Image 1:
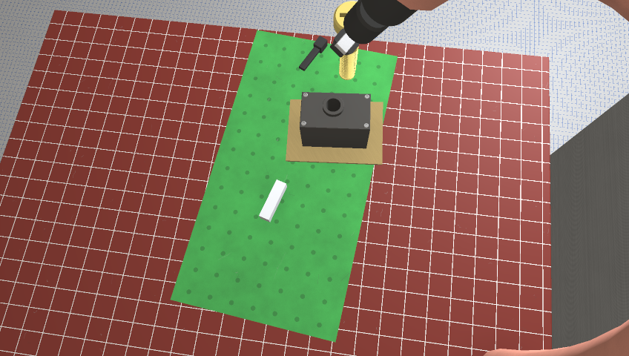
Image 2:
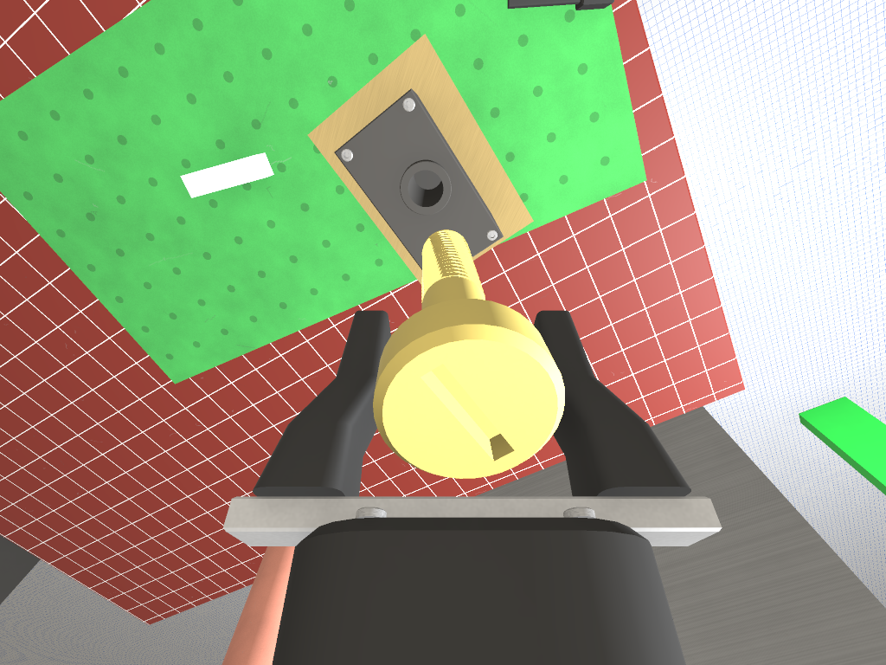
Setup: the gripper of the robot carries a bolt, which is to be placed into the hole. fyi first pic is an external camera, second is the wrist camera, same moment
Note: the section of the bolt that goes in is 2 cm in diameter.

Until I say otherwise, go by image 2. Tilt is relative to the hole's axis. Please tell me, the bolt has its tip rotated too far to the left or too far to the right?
Too far to the left.
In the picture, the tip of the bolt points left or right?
left
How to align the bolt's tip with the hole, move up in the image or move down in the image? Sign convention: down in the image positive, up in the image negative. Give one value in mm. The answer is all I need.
-12.6
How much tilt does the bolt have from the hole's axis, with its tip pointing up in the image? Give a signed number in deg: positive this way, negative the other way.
0.3
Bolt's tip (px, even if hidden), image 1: (346, 73)
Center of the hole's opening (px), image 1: (333, 104)
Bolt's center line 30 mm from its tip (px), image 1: (348, 59)
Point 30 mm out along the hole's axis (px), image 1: (333, 94)
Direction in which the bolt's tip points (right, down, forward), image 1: [0.02, 0.31, 0.95]
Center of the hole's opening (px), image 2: (425, 189)
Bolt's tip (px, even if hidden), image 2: (445, 252)
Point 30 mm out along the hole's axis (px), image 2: (424, 198)
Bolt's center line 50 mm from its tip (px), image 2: (452, 300)
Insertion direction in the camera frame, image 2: [0.00, -0.47, 0.88]
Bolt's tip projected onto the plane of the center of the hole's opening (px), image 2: (443, 211)
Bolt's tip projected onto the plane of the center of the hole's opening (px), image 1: (345, 104)
